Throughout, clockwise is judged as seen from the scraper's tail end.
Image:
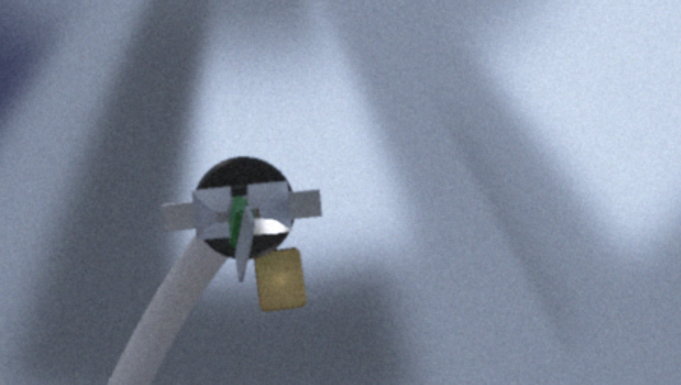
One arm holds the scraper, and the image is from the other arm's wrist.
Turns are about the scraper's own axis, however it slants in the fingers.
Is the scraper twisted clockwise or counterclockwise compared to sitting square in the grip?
Counterclockwise
